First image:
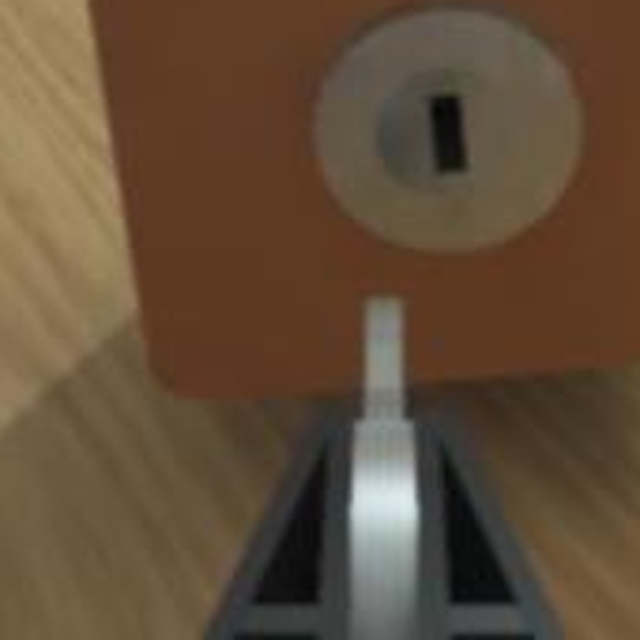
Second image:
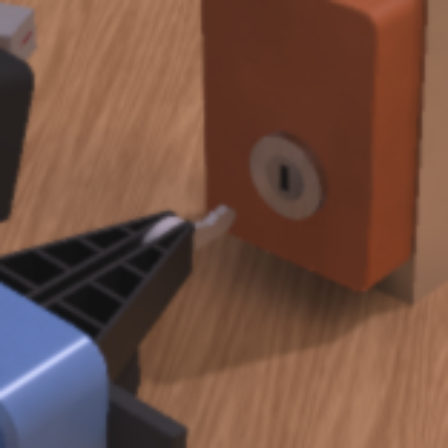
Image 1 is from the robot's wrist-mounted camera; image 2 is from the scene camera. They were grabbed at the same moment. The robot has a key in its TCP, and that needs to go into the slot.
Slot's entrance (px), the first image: [448, 133]
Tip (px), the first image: [383, 311]
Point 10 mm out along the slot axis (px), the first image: [453, 193]
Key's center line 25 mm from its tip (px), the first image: [383, 558]
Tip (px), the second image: [231, 212]
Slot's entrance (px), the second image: [284, 178]
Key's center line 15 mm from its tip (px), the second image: [197, 233]
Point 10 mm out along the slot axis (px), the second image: [263, 191]
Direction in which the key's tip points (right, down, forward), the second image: [0.54, -0.53, 0.66]
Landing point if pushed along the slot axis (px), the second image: [266, 190]
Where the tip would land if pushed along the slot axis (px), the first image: [383, 204]
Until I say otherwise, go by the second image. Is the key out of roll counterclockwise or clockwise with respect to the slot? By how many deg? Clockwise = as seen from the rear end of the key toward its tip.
Clockwise, 6°
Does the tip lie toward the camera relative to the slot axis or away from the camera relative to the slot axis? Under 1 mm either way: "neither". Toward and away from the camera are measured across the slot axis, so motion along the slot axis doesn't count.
Away
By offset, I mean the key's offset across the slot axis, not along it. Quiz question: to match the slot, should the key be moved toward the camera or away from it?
Toward it
